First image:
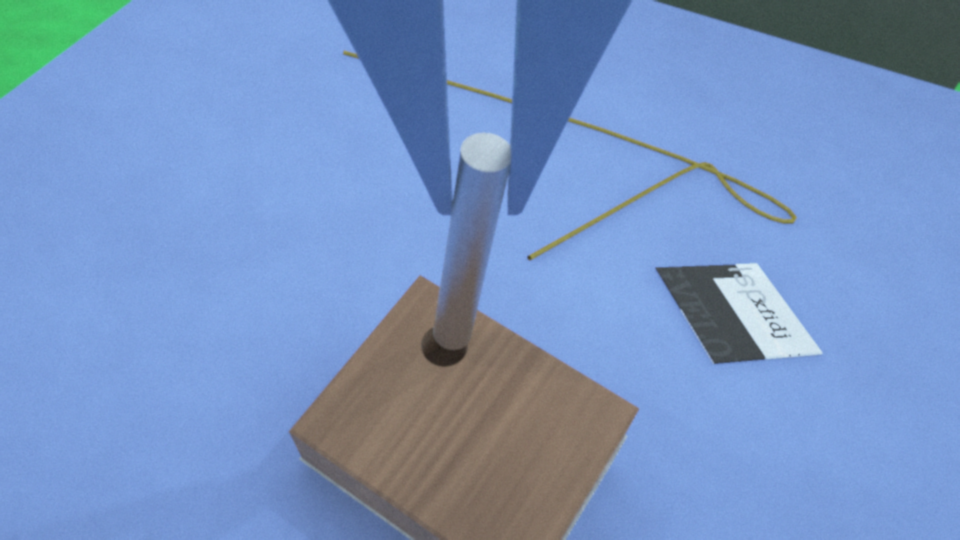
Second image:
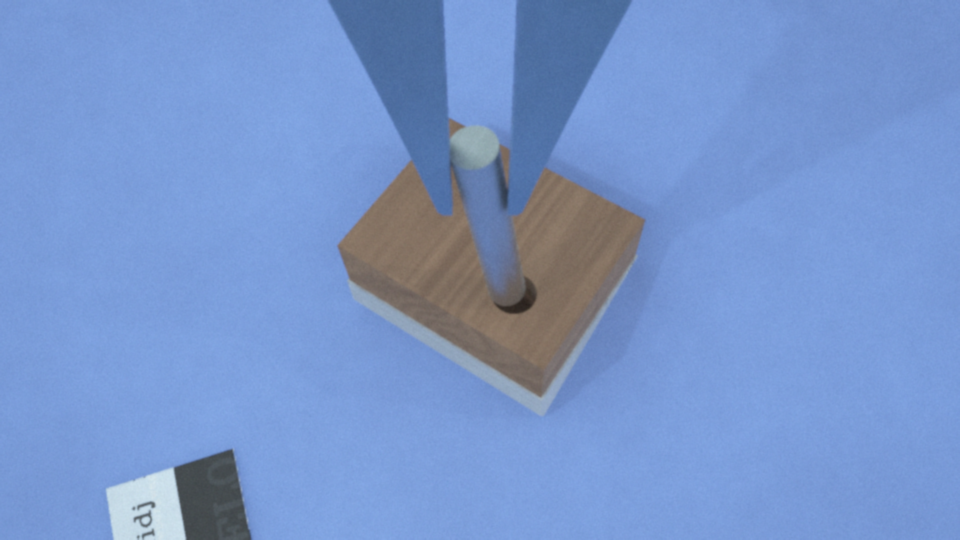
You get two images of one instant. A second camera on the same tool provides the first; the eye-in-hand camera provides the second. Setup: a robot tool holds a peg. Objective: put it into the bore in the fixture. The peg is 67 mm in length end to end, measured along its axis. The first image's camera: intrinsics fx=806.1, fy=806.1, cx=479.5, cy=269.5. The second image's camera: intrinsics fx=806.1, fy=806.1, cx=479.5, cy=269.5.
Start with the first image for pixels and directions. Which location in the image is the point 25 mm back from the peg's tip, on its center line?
x=462, y=278
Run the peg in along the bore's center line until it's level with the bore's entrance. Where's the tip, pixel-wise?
x=452, y=341
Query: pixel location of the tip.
x=452, y=332
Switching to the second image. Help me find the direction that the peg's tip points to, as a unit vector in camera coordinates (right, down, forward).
[0.12, 0.42, 0.90]
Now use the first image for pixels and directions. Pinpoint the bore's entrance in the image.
x=444, y=345
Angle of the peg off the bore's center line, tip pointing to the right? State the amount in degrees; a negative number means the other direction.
-5
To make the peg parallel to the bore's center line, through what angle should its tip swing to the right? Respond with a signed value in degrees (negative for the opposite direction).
+5
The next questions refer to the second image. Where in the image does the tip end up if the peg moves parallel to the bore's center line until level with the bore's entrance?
x=506, y=297
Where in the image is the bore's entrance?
x=514, y=293
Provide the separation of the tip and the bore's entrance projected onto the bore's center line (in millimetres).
5.1
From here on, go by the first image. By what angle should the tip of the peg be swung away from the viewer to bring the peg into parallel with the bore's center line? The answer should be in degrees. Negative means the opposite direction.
+4
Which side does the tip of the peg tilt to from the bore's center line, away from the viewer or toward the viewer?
toward
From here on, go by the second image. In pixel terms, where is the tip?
x=506, y=288
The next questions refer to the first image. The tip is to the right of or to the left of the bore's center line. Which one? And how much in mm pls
2.0 mm right
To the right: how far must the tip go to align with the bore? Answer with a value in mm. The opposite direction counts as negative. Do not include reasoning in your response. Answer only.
-2.0
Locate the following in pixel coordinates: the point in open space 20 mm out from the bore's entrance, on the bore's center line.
x=443, y=308
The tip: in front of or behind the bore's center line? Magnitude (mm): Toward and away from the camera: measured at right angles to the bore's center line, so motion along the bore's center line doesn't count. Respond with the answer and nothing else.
1.0 mm behind
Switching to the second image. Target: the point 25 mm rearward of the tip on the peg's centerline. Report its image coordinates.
x=496, y=246
